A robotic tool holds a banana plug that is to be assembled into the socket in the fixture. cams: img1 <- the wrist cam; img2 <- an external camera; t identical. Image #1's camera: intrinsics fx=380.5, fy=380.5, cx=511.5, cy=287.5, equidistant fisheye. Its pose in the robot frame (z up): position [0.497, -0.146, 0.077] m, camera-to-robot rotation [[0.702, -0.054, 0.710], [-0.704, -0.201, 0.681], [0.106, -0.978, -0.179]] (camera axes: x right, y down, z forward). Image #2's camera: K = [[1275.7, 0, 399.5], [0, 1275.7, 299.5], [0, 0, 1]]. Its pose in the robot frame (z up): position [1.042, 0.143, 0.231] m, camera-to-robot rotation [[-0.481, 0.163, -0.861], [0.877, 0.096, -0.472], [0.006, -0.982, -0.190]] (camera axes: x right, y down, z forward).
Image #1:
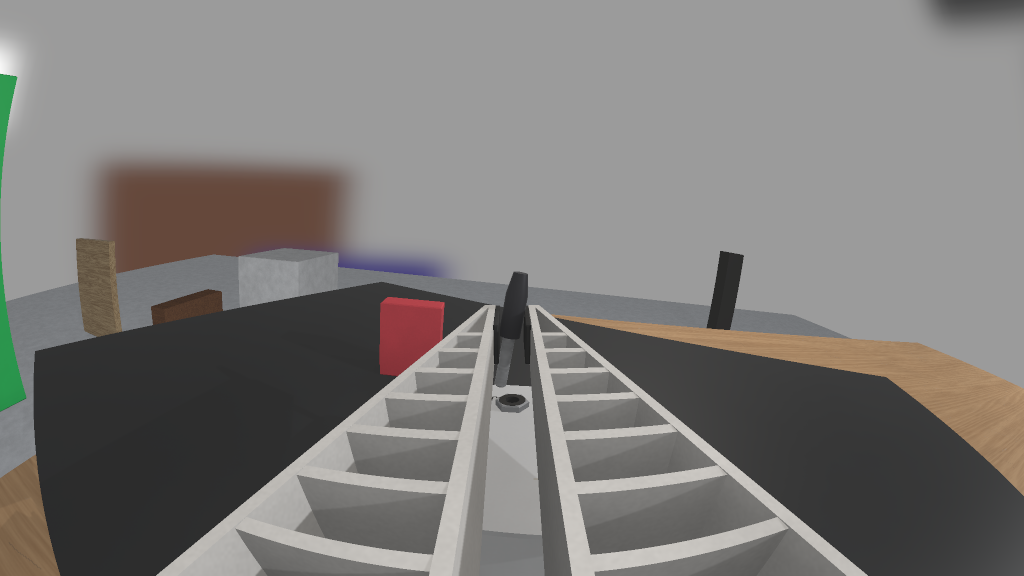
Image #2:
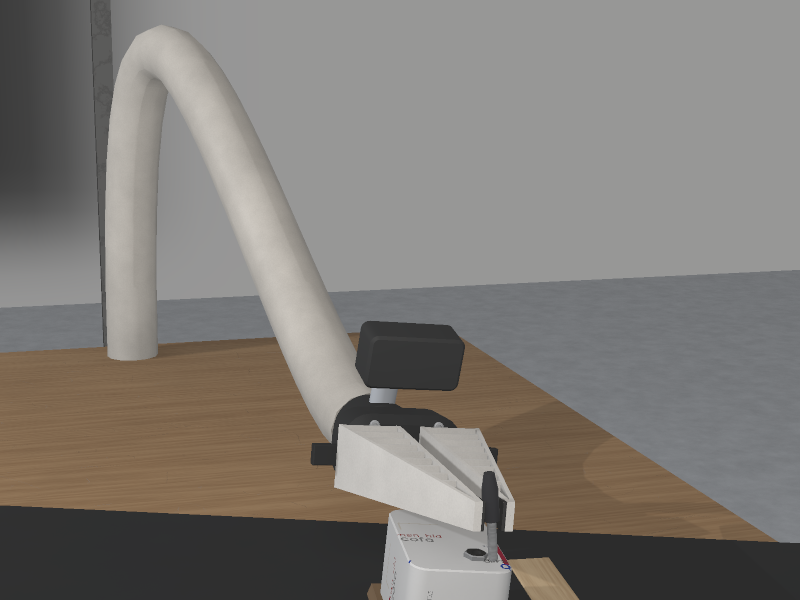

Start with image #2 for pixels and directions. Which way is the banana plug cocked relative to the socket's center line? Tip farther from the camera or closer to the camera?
Farther

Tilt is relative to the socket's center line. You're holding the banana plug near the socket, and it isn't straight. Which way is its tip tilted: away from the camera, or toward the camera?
away

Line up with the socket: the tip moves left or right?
Left

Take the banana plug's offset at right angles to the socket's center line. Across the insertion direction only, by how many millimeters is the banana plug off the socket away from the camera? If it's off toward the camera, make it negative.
-7.5 mm

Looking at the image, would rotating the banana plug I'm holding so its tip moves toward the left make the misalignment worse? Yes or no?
No

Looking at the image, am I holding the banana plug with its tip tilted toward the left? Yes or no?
No

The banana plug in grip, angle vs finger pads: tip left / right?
Right

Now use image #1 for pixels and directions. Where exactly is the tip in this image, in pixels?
(500, 385)

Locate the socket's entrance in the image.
(512, 399)

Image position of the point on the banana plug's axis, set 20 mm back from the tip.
(510, 329)

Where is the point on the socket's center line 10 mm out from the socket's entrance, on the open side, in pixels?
(512, 370)

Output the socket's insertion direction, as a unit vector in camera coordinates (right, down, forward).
[0.00, 0.99, 0.17]

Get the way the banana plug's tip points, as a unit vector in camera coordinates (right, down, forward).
[-0.18, 0.97, 0.17]

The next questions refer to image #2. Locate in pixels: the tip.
(493, 560)

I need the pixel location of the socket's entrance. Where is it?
(476, 552)

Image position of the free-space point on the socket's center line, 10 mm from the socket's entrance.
(478, 529)

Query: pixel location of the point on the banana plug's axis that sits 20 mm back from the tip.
(491, 515)

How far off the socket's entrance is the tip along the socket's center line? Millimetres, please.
0.4 mm

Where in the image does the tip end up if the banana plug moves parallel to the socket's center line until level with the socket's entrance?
(493, 561)

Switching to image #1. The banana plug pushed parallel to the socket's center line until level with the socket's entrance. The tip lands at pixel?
(500, 386)

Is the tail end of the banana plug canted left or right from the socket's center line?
Right

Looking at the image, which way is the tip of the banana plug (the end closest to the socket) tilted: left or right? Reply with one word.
left
